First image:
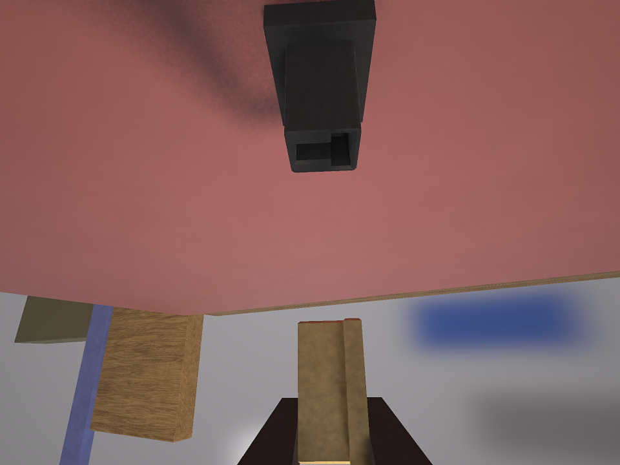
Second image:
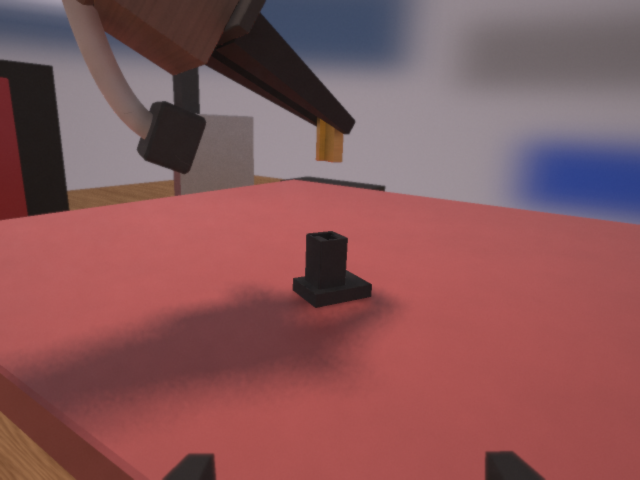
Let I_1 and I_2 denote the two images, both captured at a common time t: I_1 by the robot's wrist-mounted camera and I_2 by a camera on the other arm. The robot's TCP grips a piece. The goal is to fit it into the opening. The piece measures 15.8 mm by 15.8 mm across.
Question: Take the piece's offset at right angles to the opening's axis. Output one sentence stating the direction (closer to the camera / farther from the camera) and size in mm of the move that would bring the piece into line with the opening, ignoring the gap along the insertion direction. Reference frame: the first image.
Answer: Move it 1 mm closer to the camera.

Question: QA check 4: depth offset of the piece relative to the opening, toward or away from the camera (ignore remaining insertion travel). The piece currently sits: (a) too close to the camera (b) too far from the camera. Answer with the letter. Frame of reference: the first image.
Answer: b

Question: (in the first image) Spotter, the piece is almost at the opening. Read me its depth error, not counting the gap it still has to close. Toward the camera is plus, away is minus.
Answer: -1 mm
